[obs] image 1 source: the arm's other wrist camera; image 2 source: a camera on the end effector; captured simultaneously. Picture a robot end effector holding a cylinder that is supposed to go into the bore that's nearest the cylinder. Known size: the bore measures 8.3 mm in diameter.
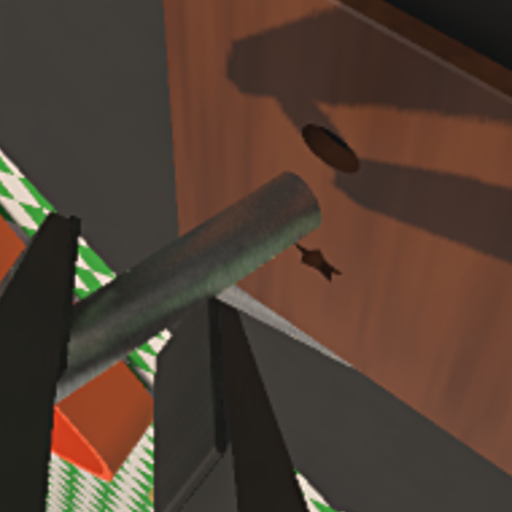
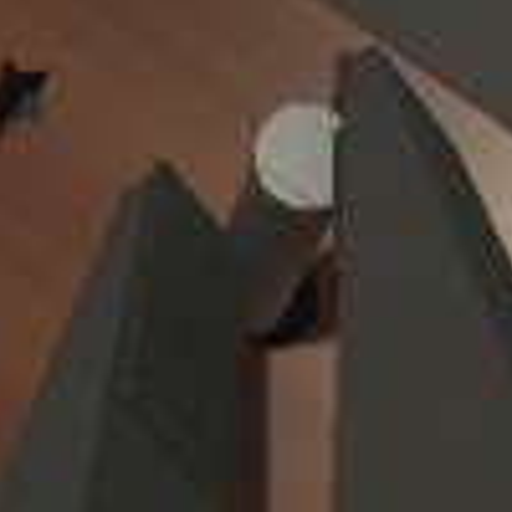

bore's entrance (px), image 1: [330, 149]
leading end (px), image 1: [300, 200]
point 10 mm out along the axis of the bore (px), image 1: [284, 212]
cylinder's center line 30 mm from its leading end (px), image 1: [89, 336]
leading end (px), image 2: [247, 289]
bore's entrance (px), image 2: [273, 300]
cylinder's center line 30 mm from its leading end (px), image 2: [293, 185]
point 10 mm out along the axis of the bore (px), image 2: [251, 285]
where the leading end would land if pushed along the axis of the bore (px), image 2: [264, 300]
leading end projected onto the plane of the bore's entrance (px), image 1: [333, 153]
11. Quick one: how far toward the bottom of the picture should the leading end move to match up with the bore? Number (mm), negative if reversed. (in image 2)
0.0
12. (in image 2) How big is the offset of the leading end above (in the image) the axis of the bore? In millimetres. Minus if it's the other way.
0.0
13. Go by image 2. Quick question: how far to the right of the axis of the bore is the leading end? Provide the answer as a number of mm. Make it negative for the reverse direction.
-0.8
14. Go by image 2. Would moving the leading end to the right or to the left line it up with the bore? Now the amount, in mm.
right, 0.8 mm
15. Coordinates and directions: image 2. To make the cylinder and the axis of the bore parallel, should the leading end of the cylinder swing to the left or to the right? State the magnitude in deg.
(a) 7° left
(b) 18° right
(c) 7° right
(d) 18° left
b
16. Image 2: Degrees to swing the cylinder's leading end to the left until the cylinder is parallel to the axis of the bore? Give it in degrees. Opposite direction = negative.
-18
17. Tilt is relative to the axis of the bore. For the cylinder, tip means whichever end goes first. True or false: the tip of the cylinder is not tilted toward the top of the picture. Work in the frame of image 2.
True
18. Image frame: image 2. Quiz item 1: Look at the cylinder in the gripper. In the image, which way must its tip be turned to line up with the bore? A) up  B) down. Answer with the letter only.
A
